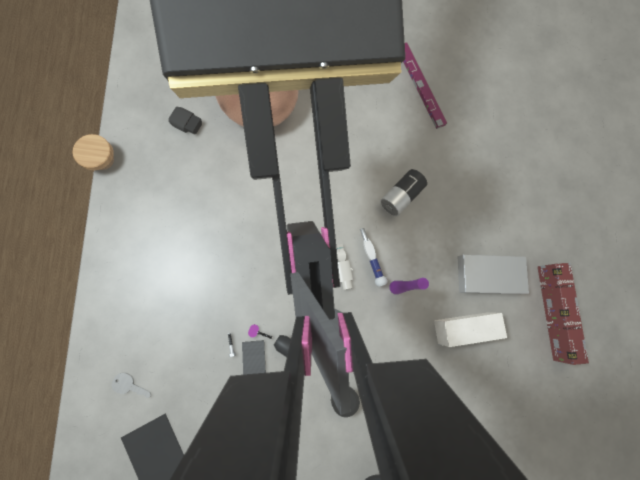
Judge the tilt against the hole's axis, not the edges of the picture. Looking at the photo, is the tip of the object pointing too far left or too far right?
It's pointing too far left.

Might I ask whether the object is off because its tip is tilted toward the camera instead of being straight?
Yes

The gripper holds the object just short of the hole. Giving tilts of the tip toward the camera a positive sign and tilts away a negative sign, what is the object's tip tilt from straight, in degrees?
+2°

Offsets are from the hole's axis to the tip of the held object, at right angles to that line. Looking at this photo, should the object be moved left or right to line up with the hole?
It should be moved right.
